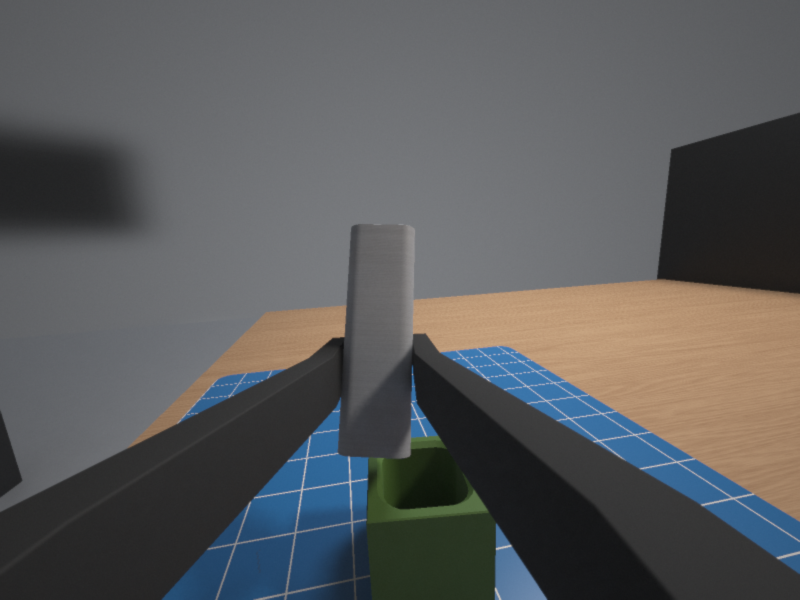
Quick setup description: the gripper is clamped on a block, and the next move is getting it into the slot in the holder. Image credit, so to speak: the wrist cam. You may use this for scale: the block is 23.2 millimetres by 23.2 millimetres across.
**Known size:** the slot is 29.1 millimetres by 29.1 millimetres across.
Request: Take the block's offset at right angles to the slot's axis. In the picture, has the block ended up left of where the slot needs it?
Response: Yes
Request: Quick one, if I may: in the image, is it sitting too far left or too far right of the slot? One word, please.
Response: left
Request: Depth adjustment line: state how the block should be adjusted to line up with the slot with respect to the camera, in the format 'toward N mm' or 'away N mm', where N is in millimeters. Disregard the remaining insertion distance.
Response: away 5 mm
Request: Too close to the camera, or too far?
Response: Too close.
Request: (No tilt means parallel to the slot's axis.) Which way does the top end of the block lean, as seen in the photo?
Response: Right
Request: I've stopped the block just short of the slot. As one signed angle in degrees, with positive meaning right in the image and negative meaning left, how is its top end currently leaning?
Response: 5°
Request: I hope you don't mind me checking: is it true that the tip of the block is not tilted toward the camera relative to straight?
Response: No
